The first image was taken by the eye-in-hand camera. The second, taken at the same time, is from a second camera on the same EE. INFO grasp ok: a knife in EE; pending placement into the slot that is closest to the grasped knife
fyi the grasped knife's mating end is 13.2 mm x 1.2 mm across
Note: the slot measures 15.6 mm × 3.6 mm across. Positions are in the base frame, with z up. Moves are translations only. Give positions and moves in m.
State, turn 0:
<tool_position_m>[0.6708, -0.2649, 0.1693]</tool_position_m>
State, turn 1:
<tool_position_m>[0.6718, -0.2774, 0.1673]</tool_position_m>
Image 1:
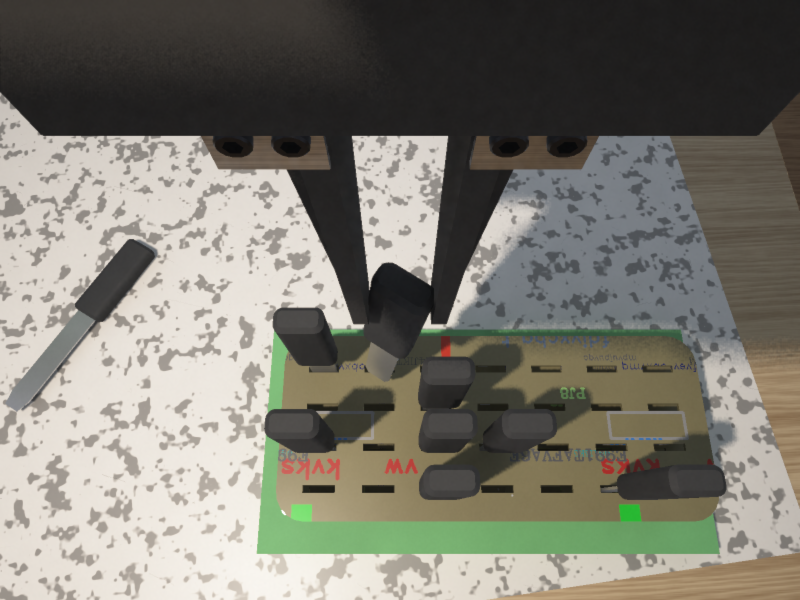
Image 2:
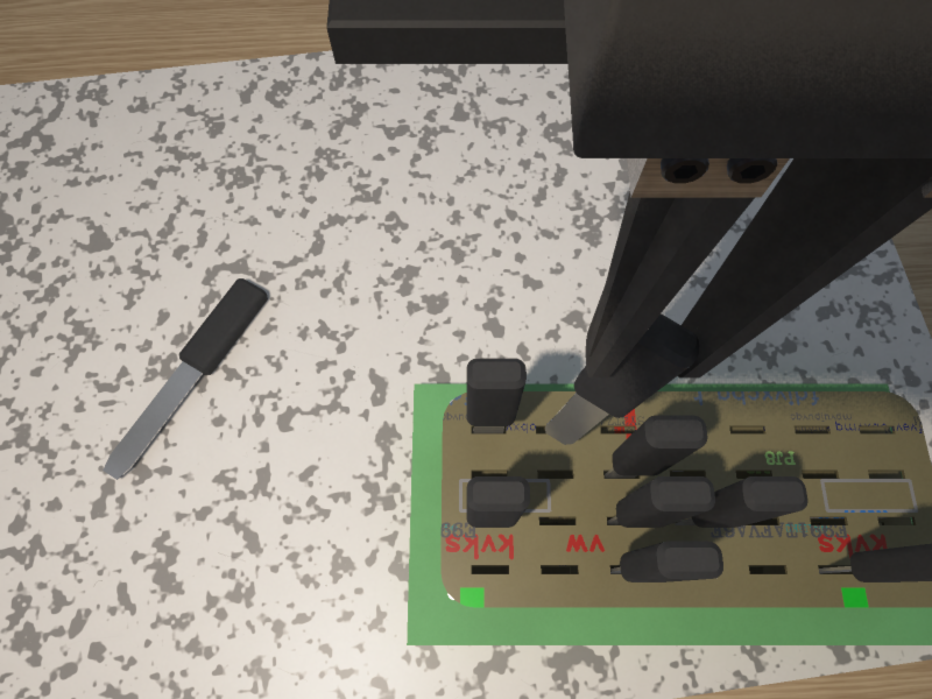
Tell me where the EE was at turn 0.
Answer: [0.6708, -0.2649, 0.1693]
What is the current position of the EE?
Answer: [0.6718, -0.2774, 0.1673]
